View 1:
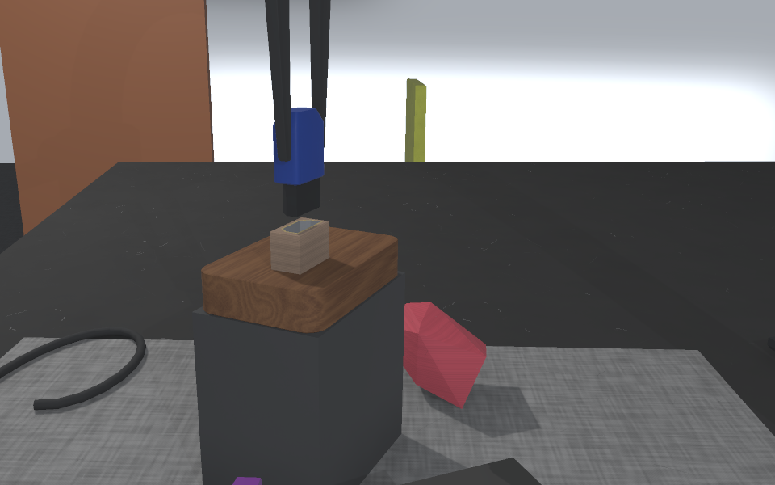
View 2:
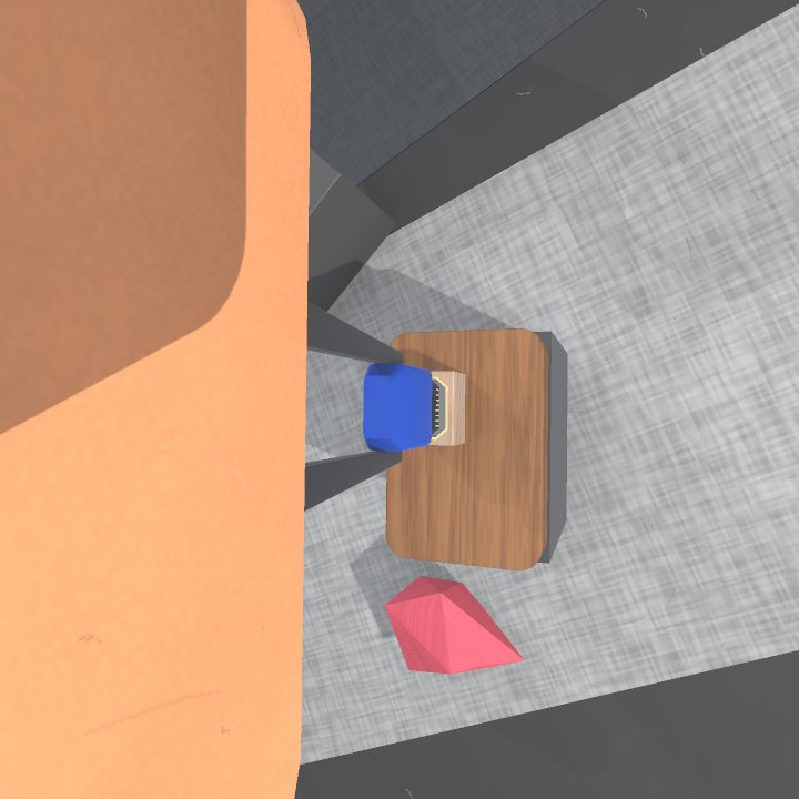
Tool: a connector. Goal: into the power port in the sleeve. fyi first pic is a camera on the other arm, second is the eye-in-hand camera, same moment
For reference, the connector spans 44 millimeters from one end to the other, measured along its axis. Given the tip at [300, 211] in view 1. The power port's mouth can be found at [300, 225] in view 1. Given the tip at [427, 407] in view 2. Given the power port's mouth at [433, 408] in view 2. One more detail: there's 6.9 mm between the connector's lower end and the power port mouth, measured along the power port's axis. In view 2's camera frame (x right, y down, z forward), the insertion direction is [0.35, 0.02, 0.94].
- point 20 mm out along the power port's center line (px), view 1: [299, 181]
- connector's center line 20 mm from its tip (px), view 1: [299, 166]
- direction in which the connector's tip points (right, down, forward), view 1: [-0.01, 0.96, 0.29]
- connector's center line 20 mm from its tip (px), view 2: [407, 407]
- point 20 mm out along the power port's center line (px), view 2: [415, 407]
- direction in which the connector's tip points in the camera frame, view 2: [0.35, 0.02, 0.94]
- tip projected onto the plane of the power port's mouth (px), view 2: [432, 407]
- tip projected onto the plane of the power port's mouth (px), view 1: [300, 226]
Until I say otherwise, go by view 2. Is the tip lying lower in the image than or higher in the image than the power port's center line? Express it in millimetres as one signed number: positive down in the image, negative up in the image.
-0.1
